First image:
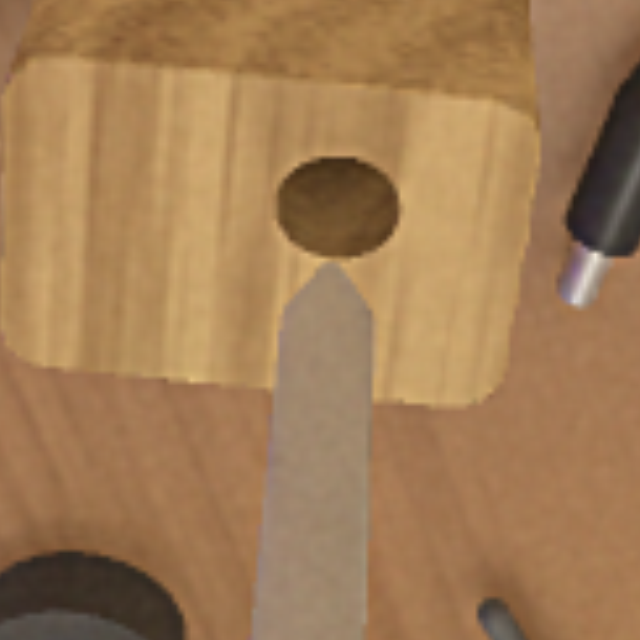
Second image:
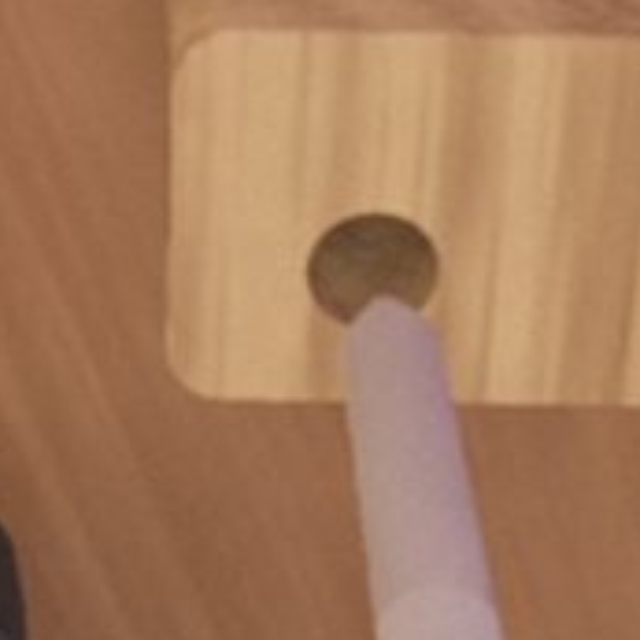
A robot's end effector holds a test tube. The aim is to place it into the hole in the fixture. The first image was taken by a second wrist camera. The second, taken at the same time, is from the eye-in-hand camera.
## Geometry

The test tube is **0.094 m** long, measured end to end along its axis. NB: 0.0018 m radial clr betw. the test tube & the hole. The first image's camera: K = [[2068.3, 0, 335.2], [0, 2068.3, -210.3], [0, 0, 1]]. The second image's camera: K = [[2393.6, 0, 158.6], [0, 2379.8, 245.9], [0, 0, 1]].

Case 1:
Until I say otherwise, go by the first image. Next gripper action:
It's lined up and straight, so slide it straight in.
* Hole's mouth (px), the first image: (337, 208)
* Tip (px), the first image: (331, 270)
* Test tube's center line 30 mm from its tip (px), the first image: (316, 510)
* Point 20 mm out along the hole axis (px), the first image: (329, 348)
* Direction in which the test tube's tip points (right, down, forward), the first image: [0.04, -0.43, 0.90]
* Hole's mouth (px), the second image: (372, 271)
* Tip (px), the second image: (383, 305)
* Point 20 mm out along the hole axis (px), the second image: (391, 385)
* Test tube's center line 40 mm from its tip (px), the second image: (428, 574)
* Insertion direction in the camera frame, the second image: [0.00, -0.47, 0.88]
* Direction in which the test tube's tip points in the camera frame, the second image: [0.00, -0.47, 0.88]
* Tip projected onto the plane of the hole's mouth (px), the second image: (375, 261)
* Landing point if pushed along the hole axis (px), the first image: (334, 216)
